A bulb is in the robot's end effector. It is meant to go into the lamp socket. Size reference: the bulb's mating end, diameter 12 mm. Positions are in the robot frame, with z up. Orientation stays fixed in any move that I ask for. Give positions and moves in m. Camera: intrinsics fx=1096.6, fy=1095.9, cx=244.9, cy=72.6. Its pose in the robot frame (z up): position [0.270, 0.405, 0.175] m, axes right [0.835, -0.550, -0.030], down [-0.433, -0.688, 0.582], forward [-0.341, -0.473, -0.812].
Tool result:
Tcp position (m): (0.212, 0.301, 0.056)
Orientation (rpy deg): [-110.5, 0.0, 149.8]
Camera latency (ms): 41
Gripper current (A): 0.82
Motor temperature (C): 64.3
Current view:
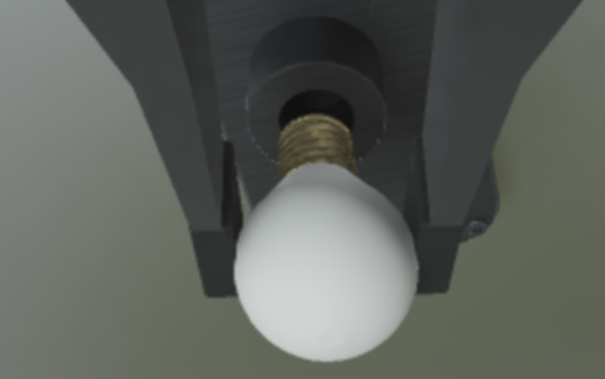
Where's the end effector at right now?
(0.212, 0.301, 0.056)
